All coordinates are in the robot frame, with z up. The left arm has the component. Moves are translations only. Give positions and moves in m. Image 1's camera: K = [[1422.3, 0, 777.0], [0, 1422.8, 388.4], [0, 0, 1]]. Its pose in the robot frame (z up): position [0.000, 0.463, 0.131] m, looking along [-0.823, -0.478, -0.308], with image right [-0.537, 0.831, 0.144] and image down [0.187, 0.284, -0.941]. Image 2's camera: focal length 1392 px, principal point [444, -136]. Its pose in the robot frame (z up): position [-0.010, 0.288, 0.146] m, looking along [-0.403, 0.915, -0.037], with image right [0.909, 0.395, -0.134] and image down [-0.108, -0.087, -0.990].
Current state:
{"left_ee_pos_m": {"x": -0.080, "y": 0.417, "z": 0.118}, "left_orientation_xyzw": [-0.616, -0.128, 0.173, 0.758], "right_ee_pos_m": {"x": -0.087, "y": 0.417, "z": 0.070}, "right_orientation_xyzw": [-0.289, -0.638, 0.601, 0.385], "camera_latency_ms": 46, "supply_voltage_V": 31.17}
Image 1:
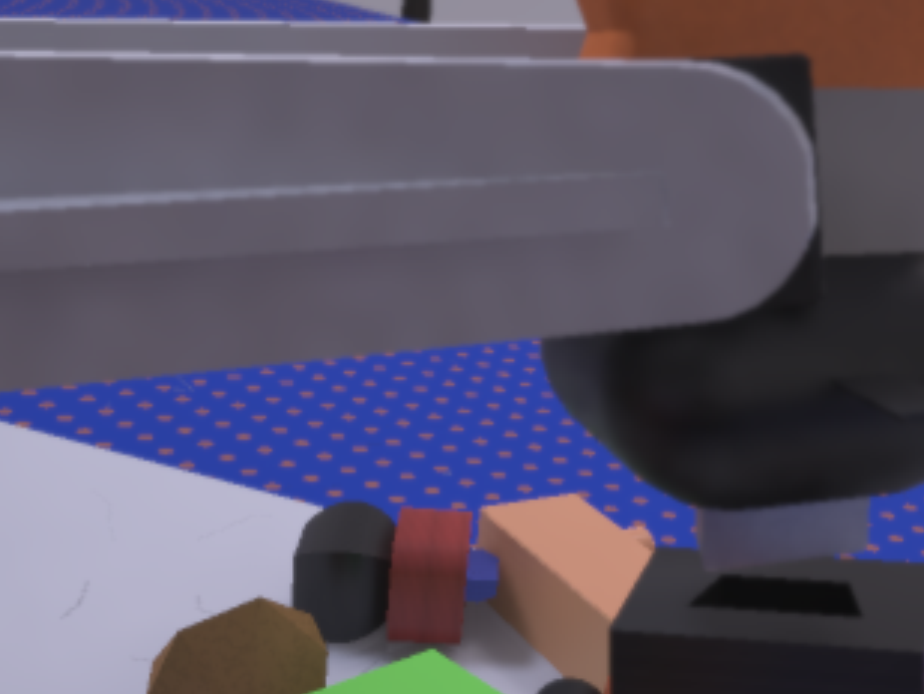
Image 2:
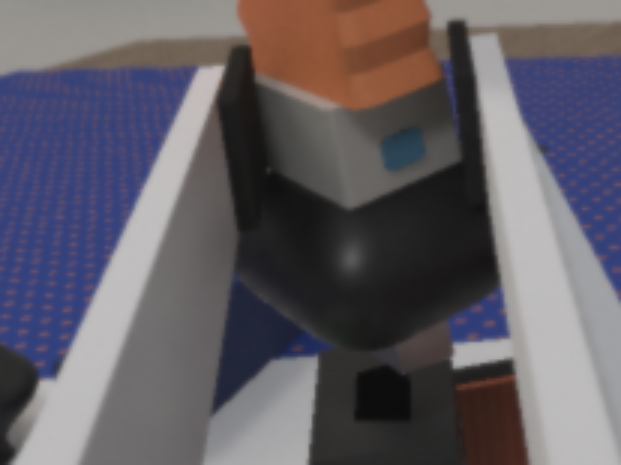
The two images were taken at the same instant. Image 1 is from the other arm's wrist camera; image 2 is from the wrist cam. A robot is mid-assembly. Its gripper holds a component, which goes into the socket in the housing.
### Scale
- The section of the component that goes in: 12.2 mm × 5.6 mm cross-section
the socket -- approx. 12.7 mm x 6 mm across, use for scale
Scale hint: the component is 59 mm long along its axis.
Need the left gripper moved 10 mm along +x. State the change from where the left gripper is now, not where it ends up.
{"x": 0.010, "y": 0.000, "z": 0.000}
